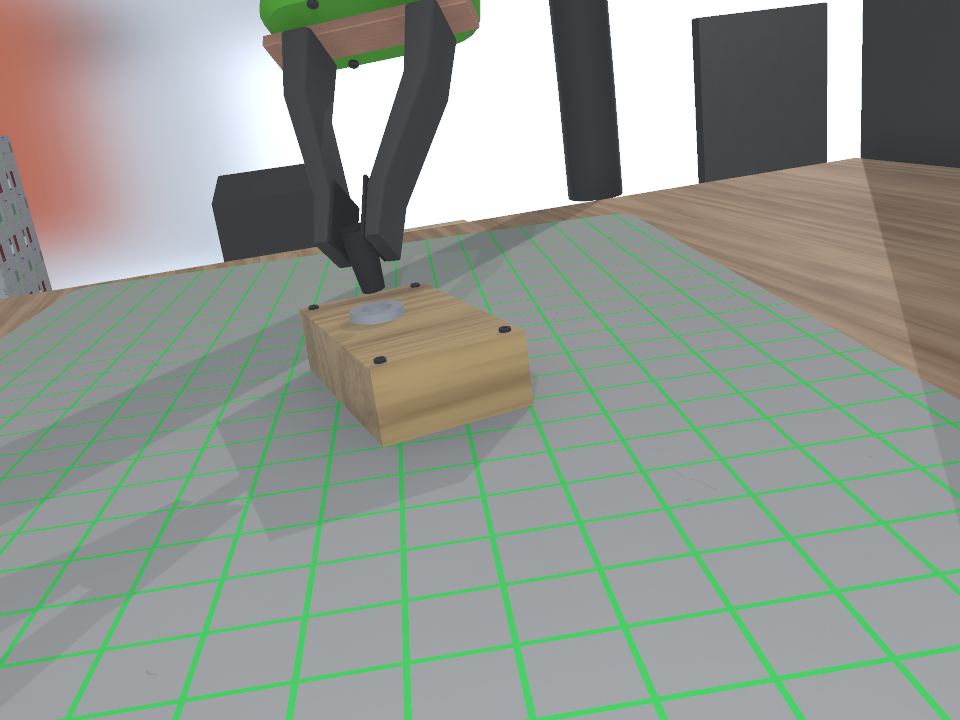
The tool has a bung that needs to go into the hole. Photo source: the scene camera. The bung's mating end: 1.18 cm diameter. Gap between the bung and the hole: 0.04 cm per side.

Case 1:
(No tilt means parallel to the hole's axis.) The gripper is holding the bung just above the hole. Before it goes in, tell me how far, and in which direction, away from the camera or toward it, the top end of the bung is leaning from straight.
7 degrees, toward the camera
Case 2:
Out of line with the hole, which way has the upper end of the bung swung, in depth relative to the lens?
Toward the lens
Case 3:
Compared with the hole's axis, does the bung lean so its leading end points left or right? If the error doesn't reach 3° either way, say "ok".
Right
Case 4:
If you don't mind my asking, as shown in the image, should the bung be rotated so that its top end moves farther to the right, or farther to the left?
Its top end should move 7° farther to the right.
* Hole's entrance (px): [376, 307]
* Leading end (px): [373, 289]
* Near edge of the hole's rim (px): [377, 311]
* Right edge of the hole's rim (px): [391, 305]
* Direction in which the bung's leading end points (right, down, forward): [0.21, 0.87, 0.44]
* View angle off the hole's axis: 76°
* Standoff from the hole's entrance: 7.8 mm
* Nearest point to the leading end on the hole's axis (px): [373, 289]
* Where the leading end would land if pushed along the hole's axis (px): [376, 307]
